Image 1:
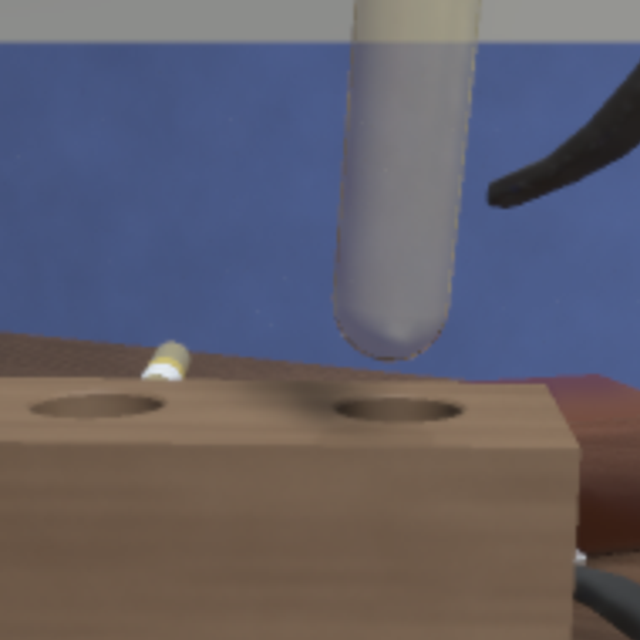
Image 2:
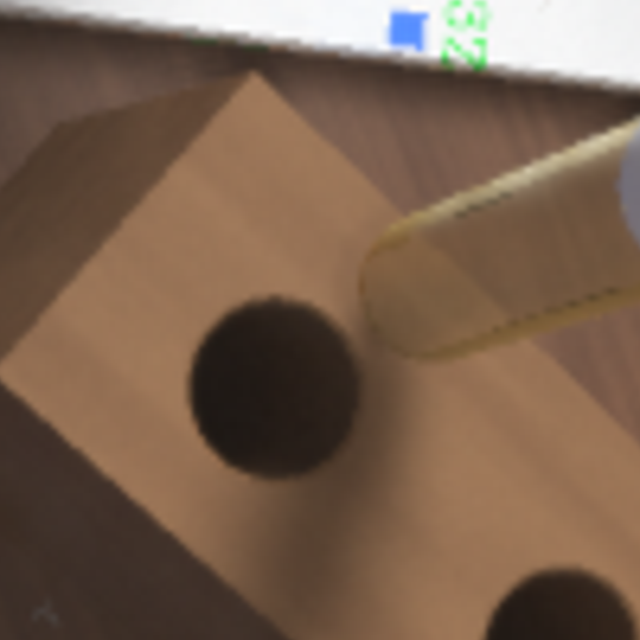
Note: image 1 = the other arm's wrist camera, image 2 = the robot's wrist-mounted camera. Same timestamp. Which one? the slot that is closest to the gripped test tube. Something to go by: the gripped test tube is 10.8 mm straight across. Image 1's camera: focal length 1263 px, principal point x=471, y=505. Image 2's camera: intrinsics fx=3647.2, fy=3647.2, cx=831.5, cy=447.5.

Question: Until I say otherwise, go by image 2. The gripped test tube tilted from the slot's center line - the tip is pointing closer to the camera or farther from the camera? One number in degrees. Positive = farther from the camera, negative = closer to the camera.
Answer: 1

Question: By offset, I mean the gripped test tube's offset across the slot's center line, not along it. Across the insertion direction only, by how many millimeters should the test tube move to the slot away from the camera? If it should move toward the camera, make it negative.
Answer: -8 mm

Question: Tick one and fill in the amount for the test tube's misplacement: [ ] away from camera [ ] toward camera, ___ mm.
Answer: Away from camera, 8 mm

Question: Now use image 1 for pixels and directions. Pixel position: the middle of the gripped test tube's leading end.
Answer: x=385, y=359

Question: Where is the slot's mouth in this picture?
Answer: x=399, y=407

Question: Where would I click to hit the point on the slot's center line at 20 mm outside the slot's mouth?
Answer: x=400, y=208

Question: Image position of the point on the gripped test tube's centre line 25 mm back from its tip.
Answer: x=411, y=79

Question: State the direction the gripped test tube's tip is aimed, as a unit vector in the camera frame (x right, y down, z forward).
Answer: [-0.11, 0.94, 0.33]

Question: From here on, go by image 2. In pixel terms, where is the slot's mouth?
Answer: x=276, y=390

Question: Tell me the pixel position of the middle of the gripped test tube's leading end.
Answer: x=409, y=296

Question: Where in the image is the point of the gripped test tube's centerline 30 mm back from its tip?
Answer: x=570, y=238

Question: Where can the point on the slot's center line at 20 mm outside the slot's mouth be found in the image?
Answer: x=378, y=386

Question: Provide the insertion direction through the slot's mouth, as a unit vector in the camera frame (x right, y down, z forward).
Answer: [-0.48, 0.00, 0.88]

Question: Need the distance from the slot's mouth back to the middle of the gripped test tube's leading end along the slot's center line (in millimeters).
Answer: 7 mm

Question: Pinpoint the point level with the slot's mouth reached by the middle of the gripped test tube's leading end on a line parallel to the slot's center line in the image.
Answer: x=374, y=299

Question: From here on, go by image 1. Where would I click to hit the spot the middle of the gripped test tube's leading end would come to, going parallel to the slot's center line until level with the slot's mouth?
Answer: x=385, y=430

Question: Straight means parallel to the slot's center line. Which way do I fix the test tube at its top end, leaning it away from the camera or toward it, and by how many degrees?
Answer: Away from the camera, 3°

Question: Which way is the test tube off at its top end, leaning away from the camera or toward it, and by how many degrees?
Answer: Toward the camera, 3°
